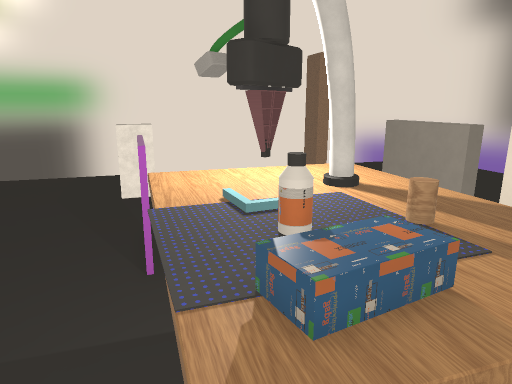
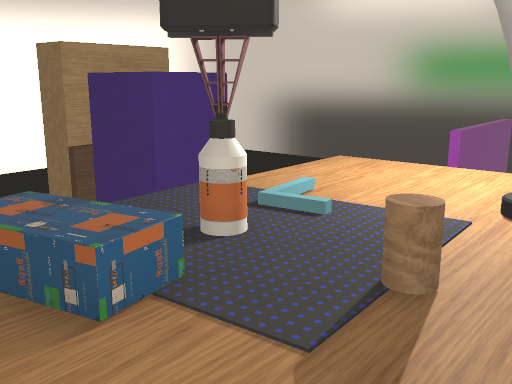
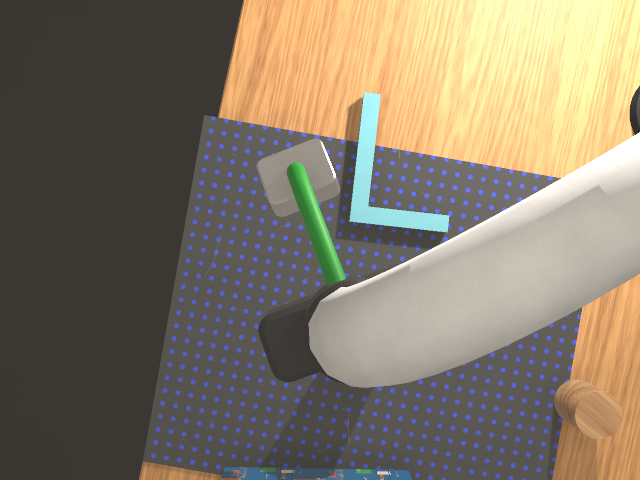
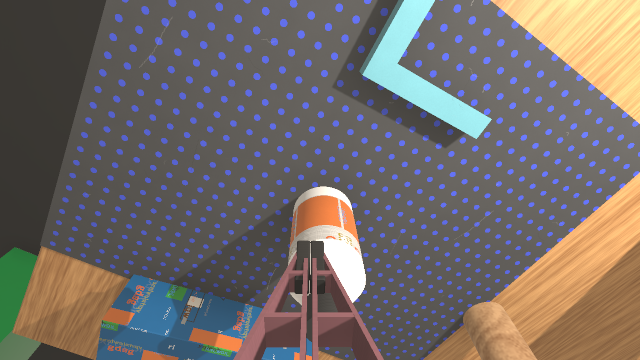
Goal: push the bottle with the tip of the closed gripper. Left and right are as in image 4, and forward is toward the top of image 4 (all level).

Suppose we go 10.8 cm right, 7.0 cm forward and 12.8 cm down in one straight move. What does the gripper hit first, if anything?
The L-shaped part
